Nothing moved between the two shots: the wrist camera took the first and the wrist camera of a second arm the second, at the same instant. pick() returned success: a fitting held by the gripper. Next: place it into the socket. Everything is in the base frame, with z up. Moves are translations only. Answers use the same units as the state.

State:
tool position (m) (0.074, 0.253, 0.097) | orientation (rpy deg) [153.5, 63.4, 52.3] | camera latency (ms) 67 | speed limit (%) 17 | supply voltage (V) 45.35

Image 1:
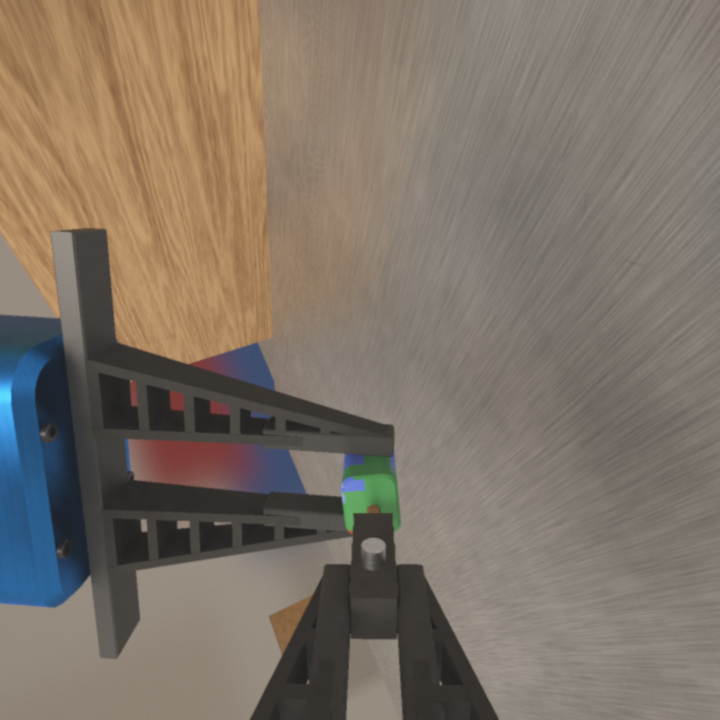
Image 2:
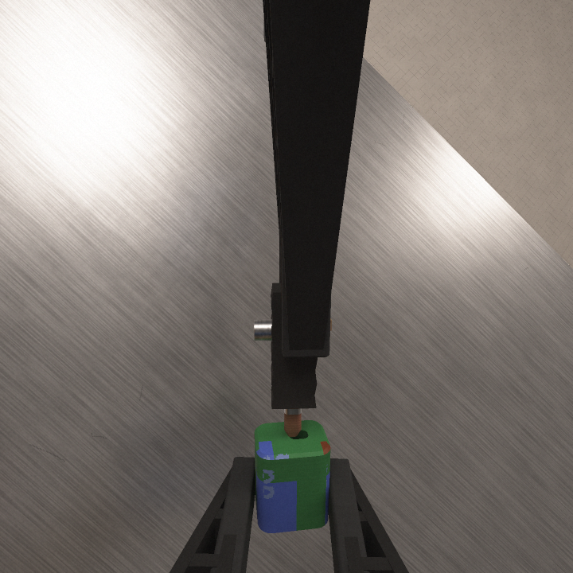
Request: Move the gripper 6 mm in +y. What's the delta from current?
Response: (0.000, 0.006, 0.000)

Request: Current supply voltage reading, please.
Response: 45.35 V
